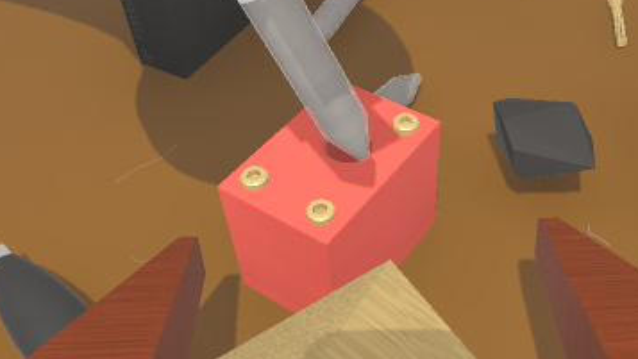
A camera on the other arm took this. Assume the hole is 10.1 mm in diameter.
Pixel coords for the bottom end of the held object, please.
[364, 157]
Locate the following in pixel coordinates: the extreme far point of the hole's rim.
[347, 127]
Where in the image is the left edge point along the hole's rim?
[324, 144]
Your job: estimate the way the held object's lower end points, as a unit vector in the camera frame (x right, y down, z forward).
[0.44, 0.67, 0.59]
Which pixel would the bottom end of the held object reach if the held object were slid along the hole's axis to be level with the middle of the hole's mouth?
[367, 210]
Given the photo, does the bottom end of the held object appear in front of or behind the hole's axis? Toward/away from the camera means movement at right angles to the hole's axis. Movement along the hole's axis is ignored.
In front
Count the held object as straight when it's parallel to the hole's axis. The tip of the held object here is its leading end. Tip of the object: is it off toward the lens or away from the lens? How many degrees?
Toward the lens, 10°
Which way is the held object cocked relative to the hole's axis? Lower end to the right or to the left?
Right
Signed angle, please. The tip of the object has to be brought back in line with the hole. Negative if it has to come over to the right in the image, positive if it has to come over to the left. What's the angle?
24°
